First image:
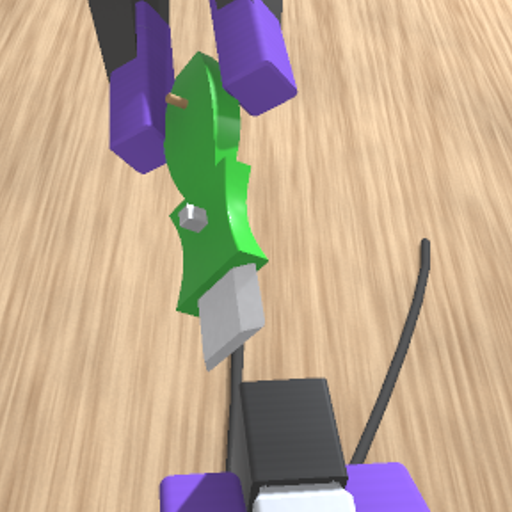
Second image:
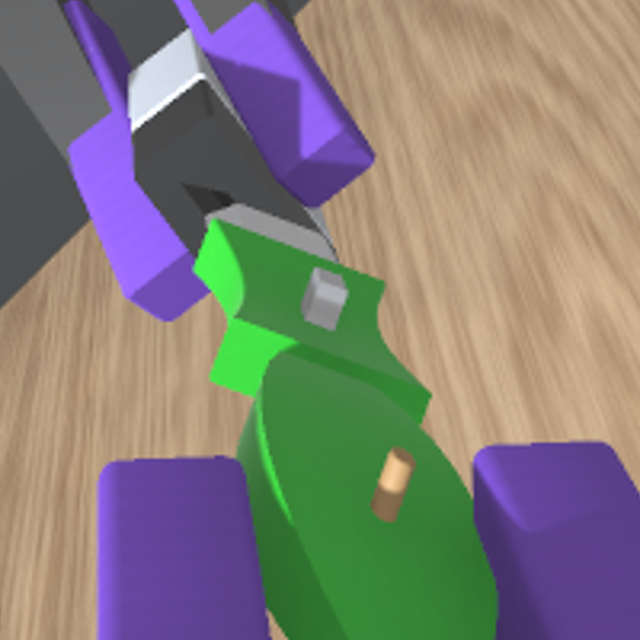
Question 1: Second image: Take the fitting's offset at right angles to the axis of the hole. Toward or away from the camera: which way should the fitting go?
Away from the camera
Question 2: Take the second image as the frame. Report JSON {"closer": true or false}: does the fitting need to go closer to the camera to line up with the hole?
{"closer": false}
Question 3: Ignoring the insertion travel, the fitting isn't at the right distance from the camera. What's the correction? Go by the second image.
Move it farther from the camera.
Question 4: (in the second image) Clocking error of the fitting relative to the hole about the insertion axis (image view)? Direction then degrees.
CCW 32 deg
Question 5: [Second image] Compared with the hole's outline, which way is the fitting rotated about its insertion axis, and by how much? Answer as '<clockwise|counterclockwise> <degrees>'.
counterclockwise 32
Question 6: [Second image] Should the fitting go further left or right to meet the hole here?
left
